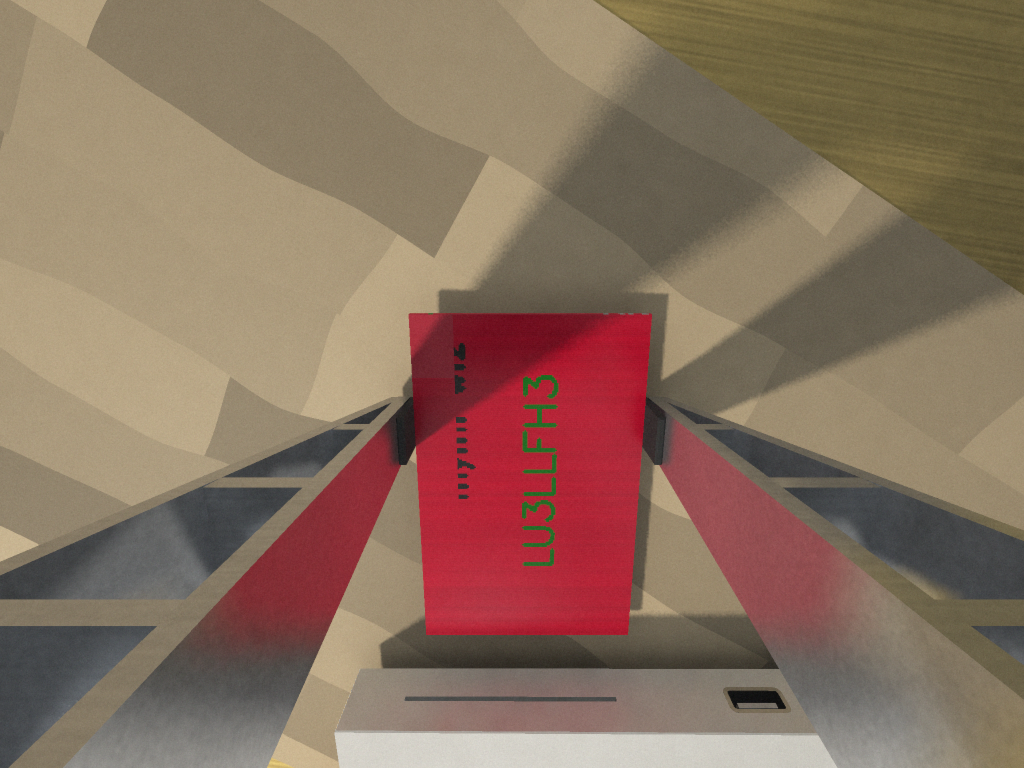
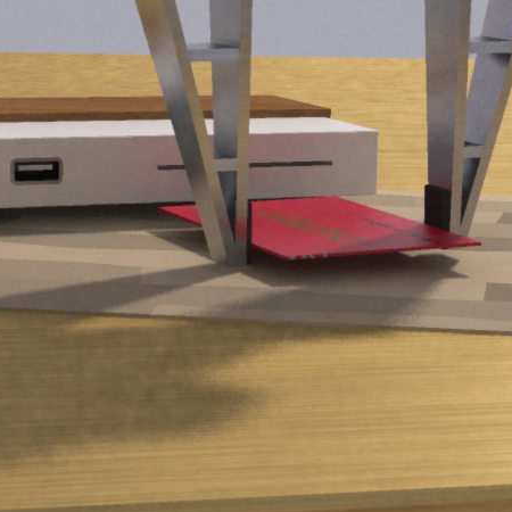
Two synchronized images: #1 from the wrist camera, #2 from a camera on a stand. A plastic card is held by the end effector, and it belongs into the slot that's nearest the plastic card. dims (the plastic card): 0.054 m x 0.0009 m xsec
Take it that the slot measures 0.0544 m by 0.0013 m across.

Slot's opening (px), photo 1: (509, 698)
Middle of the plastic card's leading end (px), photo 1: (527, 634)
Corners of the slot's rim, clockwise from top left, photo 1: (409, 696), (611, 697), (612, 701), (408, 700)
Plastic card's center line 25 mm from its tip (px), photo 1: (527, 553)
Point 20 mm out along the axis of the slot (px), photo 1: (507, 634)
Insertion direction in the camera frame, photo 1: [0.02, 0.97, 0.26]
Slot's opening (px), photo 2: (246, 165)
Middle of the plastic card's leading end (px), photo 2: (248, 203)
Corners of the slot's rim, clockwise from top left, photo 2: (161, 165), (329, 160), (329, 165), (161, 170)
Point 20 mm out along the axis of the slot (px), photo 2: (277, 174)
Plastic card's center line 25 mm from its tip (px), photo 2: (285, 215)
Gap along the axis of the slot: 12 mm
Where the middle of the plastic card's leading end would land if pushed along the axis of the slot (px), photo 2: (231, 197)
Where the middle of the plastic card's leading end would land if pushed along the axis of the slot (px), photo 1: (527, 670)
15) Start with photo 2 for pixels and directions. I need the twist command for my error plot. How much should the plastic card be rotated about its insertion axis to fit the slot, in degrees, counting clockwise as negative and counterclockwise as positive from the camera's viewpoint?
-2°
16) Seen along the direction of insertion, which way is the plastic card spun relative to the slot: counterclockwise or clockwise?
It's spun counterclockwise.
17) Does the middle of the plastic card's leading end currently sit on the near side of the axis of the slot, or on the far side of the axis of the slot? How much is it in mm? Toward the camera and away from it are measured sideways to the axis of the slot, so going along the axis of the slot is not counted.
2 mm to the near side
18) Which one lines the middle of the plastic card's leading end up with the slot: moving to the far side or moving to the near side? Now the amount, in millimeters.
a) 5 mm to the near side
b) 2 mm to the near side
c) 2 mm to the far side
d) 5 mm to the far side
c
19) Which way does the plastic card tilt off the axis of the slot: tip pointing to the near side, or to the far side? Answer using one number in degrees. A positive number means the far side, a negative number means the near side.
1
